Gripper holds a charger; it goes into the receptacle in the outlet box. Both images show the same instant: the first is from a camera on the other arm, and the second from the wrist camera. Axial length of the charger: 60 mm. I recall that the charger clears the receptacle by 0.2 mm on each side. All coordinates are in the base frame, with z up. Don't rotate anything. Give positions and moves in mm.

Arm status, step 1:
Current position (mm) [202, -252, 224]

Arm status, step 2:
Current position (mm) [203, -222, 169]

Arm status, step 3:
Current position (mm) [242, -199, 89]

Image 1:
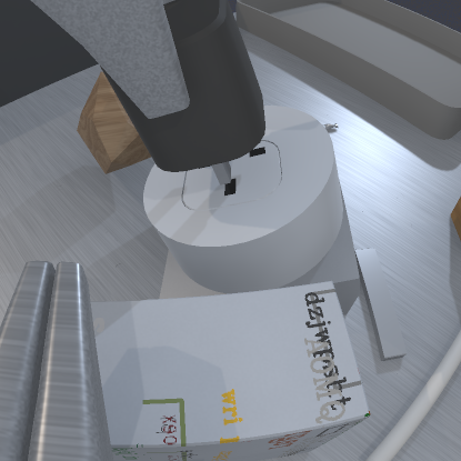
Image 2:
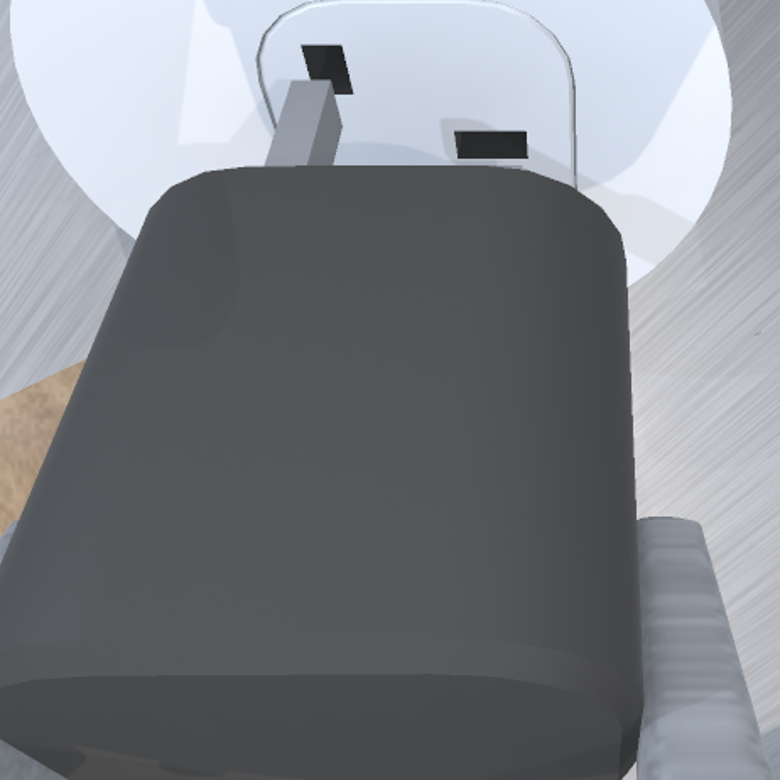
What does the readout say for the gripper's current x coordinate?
242

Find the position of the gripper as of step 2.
[203, -222, 169]
